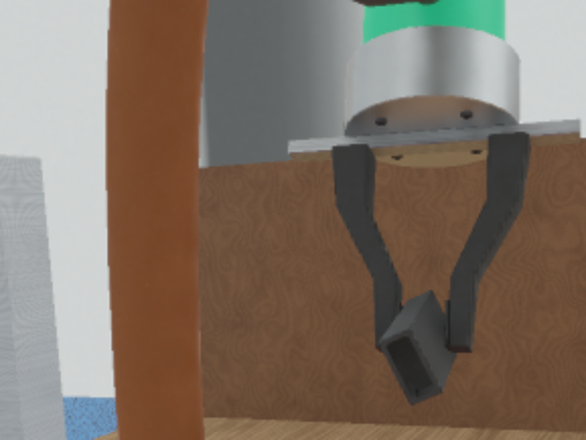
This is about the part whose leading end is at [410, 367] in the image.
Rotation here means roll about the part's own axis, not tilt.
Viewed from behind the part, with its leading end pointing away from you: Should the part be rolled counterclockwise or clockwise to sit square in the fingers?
counterclockwise

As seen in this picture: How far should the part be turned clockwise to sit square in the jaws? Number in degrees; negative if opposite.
24

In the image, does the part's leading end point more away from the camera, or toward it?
toward

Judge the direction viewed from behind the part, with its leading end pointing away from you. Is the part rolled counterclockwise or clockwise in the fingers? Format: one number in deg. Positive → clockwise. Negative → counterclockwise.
24
